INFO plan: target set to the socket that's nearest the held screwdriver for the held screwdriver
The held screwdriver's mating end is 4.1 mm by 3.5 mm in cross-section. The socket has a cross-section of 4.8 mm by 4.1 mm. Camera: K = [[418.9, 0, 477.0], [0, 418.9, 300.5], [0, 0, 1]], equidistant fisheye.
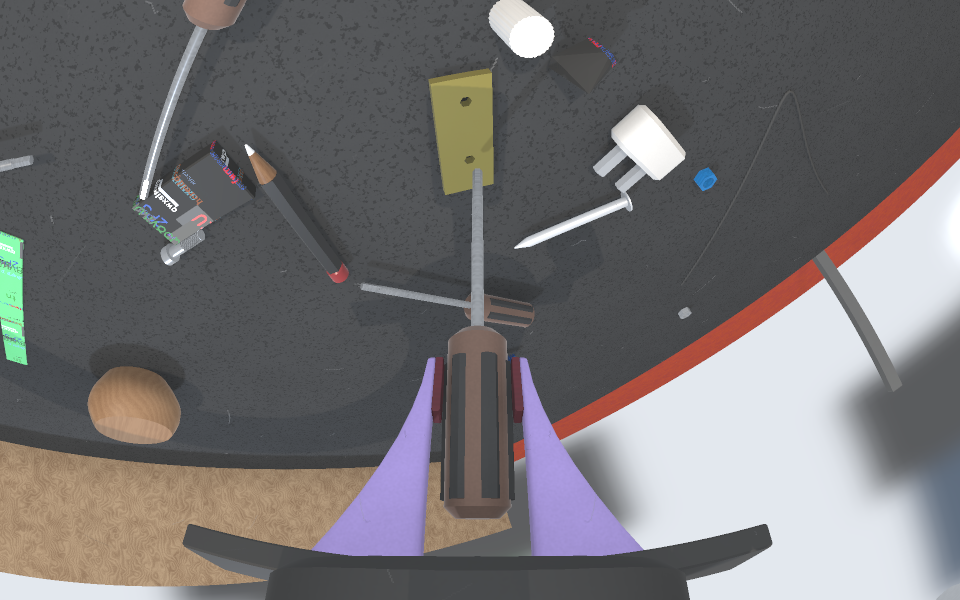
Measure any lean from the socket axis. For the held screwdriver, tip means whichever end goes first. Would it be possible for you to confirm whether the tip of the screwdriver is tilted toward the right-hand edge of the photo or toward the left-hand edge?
It is tilted toward the right-hand edge.

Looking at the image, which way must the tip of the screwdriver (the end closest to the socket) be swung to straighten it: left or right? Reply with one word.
left

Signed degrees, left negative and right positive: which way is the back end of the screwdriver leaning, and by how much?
-15.8°

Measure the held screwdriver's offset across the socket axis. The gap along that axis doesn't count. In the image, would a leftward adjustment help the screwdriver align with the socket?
Yes

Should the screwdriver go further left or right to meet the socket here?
left
